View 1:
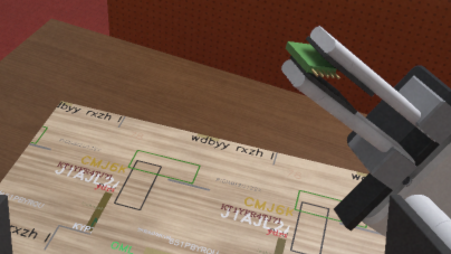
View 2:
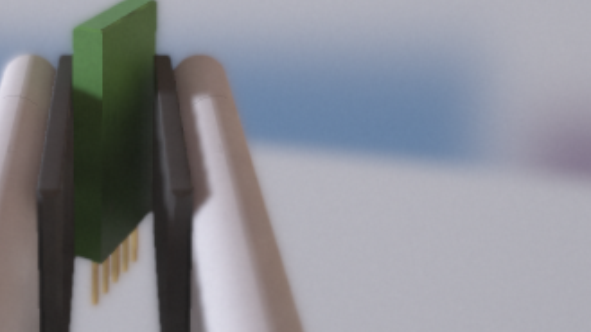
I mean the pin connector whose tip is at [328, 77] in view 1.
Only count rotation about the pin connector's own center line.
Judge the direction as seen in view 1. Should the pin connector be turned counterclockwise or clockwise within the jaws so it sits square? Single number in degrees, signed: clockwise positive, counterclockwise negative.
27.3

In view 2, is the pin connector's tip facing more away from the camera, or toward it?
away
